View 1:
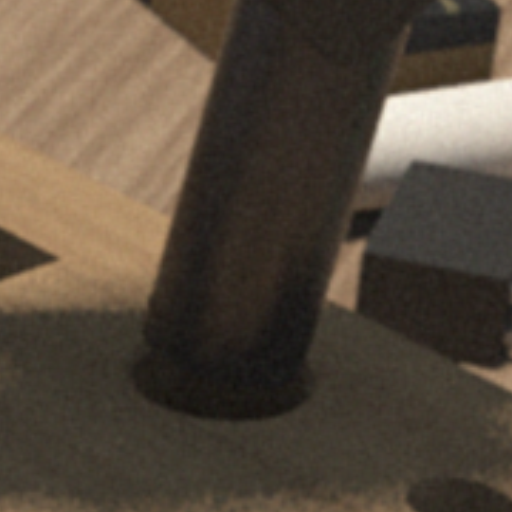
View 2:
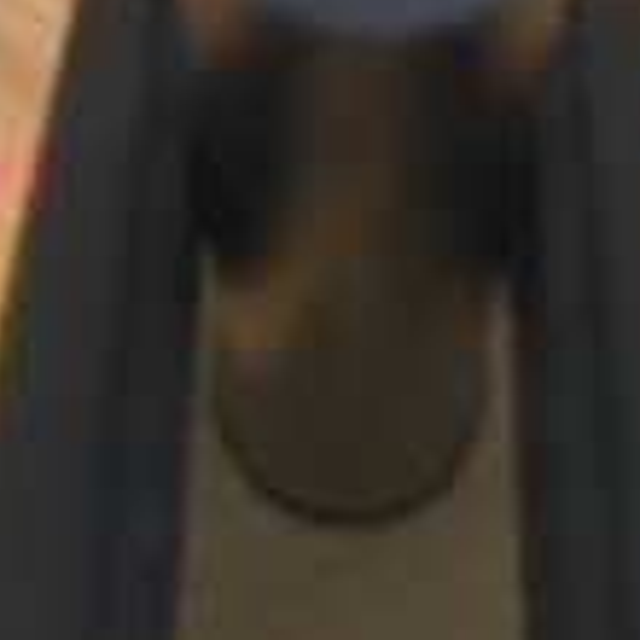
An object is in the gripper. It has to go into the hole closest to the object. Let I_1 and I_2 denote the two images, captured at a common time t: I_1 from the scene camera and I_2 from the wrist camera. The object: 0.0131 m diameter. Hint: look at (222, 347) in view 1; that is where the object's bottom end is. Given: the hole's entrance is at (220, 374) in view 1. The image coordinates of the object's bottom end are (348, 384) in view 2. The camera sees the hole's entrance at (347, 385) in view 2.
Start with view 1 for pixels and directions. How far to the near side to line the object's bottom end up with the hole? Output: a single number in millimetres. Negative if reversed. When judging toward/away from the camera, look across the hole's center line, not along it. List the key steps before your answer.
Tip at (222, 347), hole at (220, 374)
Gap along the axis ≈ 2.4 mm
Pushed straight in, it lands at (219, 374)
Its miss has a component of 0.0 px to the near side
Scale that way ≈ 6.03 px/mm
Offset = 0.0 / 6.03 = 0.0 mm
Final answer: 0.0
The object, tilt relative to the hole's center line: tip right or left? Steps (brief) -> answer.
Tip at (222, 347)
20 mm back along its center line: (291, 114)
If it were straight, that would be at (247, 111)
The difference has a component of 44.3 px right
At about 13.36 px/mm, that's 44.3 / 13.36 = 3.3 mm
Its top leans asin(3.3 / 20) = 9° that way, so its tip points left
Final answer: left
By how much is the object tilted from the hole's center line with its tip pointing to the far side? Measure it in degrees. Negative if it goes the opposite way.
-3
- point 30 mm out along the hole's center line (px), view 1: (257, 17)
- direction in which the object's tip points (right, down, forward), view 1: [-0.23, 0.87, 0.43]
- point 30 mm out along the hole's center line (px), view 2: (353, 354)
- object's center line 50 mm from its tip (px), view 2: (364, 85)
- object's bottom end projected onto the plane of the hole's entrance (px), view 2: (347, 386)
